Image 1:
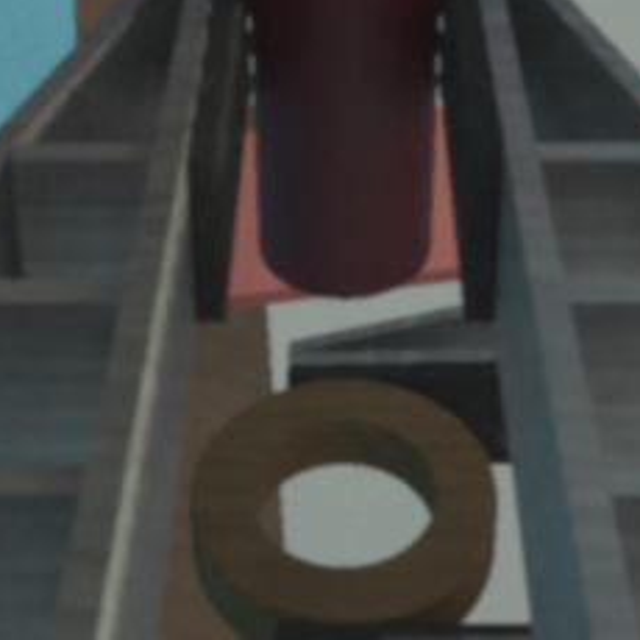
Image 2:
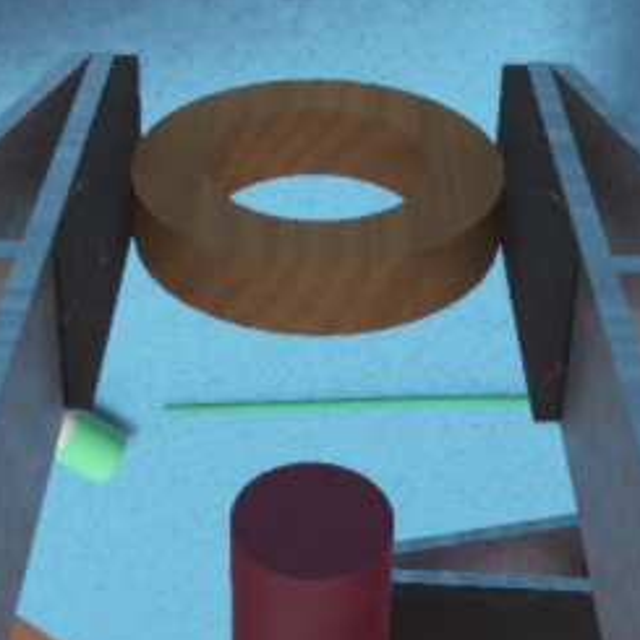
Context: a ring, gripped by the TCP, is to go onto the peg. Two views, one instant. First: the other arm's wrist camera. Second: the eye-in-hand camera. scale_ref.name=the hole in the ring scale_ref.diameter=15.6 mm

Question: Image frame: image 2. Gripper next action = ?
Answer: It's lined up and straight, so slide it straight on.
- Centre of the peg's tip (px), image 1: (345, 240)
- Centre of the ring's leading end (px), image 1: (343, 489)
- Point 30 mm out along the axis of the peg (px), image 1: (345, 515)
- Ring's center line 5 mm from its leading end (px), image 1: (343, 530)
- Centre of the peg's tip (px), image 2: (312, 517)
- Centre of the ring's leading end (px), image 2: (316, 229)
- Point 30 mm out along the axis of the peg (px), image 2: (318, 194)
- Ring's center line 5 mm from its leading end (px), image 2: (317, 169)
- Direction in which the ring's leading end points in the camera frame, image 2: [-0.01, 0.90, 0.44]
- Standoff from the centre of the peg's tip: 27.0 mm
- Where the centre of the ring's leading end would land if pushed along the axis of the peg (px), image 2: (310, 516)
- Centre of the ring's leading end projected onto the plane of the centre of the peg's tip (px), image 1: (343, 239)

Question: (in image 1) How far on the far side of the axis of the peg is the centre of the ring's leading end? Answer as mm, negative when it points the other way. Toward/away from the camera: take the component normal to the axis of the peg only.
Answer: +0.1
